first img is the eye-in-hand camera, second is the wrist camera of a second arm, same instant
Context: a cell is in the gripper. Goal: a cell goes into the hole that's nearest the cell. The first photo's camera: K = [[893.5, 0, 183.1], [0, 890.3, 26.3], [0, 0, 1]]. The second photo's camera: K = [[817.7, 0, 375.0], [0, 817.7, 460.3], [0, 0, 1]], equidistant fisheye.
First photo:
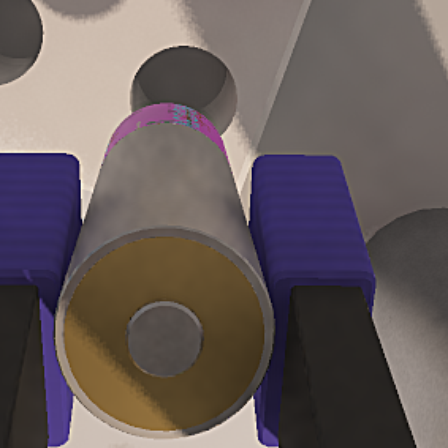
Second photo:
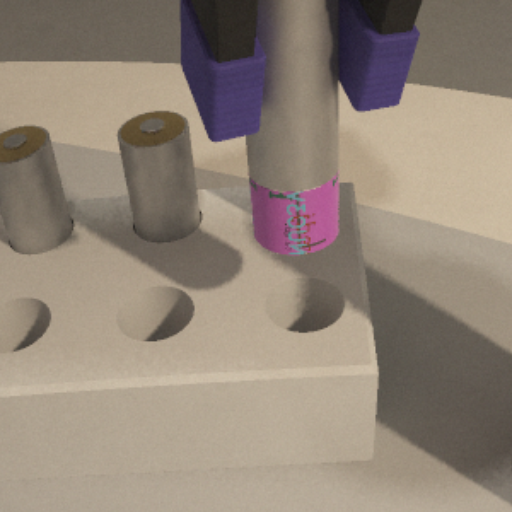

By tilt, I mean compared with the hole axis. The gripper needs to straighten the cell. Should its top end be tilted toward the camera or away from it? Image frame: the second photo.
toward

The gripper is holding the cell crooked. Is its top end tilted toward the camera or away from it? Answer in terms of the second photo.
away

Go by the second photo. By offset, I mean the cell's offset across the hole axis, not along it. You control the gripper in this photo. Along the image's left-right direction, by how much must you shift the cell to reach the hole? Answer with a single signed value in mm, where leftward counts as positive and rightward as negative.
-1.6 mm

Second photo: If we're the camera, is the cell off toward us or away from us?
toward us

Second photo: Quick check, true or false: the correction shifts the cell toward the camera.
False

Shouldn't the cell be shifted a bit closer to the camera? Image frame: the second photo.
No
